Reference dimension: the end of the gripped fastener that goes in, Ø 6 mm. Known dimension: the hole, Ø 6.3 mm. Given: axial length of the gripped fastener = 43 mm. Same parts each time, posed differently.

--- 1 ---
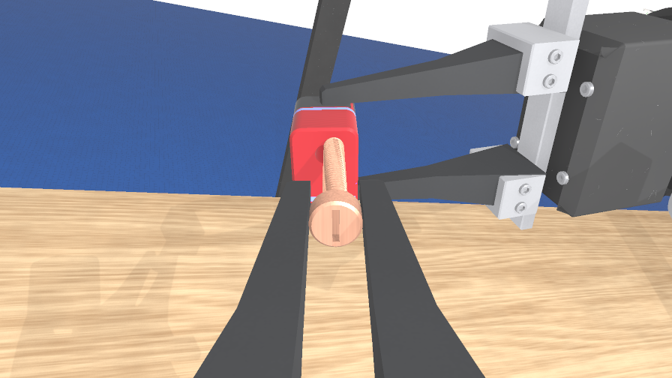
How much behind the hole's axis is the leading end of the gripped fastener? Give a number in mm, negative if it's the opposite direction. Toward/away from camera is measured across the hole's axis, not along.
-4

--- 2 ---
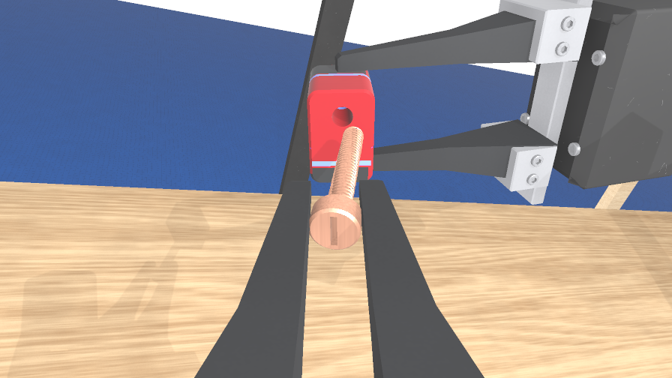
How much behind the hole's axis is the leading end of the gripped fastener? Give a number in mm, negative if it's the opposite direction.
2

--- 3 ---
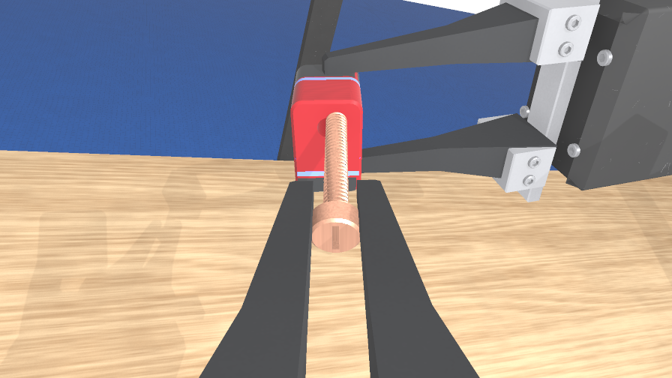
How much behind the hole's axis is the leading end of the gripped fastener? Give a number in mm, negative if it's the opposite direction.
-3

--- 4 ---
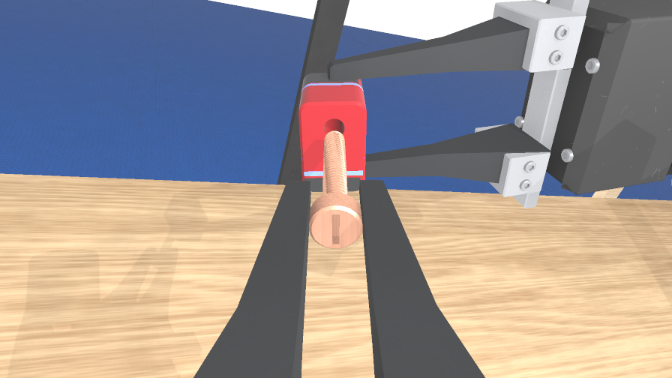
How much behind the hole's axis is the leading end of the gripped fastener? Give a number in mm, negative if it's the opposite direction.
0

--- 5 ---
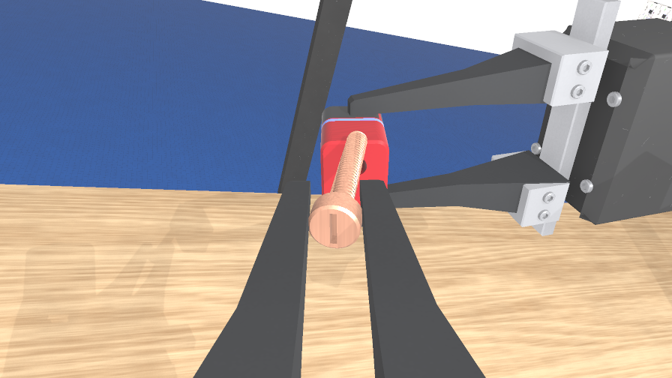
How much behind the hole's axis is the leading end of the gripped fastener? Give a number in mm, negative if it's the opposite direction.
-9

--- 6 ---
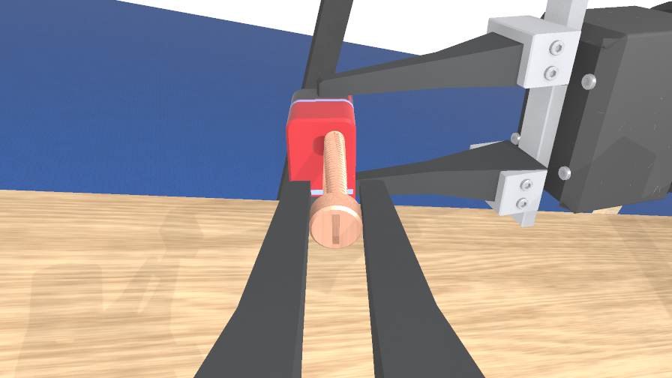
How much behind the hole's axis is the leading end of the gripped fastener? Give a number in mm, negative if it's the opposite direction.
-2

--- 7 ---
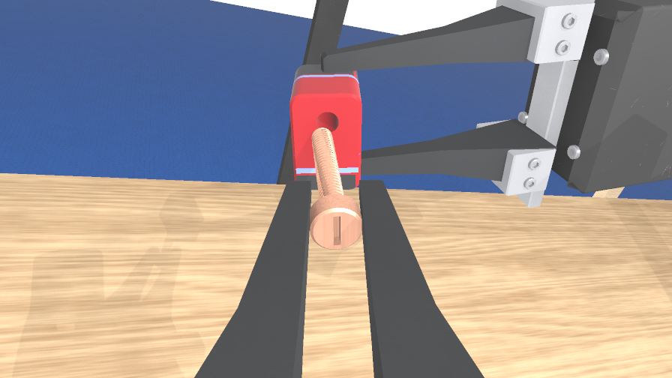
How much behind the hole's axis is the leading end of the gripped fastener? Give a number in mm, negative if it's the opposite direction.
4

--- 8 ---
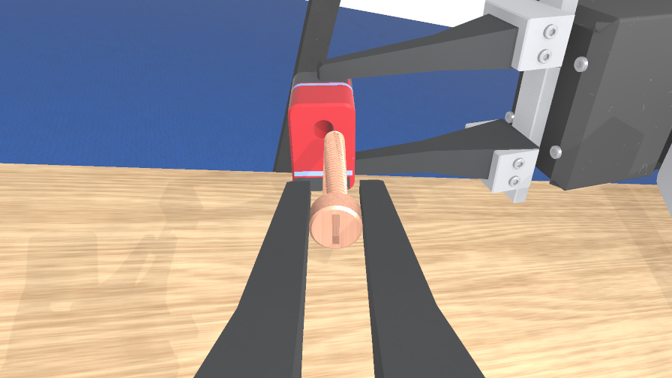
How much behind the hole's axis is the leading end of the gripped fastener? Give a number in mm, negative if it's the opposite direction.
-1
